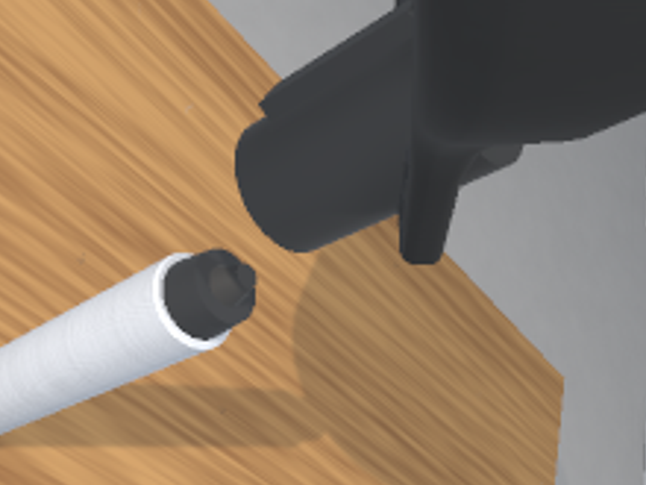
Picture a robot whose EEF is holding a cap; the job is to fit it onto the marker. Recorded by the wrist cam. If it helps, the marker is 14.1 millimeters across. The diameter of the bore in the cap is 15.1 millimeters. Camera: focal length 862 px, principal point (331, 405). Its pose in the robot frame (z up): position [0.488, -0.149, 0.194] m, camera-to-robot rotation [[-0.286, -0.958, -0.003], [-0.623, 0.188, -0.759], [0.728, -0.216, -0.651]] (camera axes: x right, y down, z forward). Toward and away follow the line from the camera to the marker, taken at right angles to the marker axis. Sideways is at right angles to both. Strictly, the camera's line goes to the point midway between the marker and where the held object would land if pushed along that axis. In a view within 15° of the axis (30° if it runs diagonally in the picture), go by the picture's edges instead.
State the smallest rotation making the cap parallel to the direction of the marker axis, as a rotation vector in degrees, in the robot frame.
[0, 1, 0]

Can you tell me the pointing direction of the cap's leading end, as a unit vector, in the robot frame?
[0.02, 0.00, -1.00]

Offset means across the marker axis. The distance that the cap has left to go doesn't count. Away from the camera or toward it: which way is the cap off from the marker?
toward

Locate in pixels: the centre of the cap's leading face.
(284, 188)

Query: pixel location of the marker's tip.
(247, 276)

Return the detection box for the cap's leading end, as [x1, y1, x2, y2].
[232, 122, 330, 253]

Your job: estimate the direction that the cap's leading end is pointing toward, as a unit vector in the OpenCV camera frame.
[-0.73, 0.20, 0.65]

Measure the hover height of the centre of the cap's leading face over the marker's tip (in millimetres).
21.6

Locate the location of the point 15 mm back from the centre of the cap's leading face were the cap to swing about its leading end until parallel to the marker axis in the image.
(370, 140)

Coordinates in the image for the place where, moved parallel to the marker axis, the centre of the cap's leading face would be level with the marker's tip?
(183, 243)

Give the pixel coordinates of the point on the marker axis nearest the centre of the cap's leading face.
(348, 228)
